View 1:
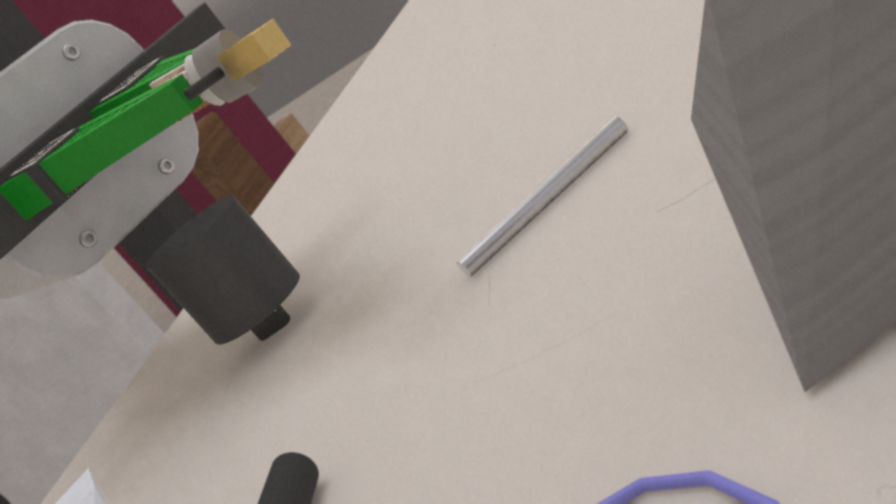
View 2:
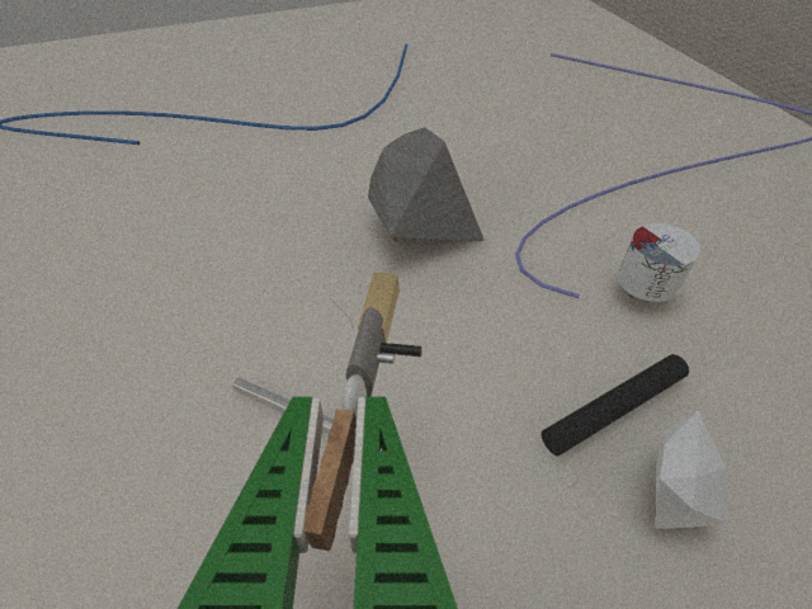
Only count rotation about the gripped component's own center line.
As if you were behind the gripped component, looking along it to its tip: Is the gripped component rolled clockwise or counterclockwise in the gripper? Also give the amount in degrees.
4.6° counterclockwise
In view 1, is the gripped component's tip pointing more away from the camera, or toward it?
Toward
